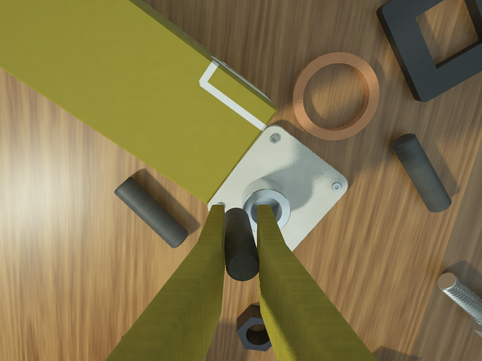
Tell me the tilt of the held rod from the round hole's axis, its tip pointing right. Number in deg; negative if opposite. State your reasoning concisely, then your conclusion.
Tip at (235, 219)
30 mm back along its center line: (241, 255)
If it were straight, that would be at (235, 257)
The difference has a component of 6.1 px right
At about 3.14 px/mm, that's 6.1 / 3.14 = 1.9 mm
Its rear end leans asin(1.9 / 30) = 4° that way, so its tip points left
Answer: -4

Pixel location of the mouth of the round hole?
(266, 212)

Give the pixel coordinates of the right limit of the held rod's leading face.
(246, 217)

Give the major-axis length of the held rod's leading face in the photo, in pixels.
22

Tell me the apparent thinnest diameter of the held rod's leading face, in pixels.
21

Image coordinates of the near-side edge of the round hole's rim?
(265, 197)

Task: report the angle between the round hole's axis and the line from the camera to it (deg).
23

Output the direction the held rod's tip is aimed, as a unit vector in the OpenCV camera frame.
[-0.07, -0.28, 0.96]

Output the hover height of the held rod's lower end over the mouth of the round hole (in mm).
6.5

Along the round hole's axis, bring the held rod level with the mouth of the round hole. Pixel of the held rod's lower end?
(235, 212)
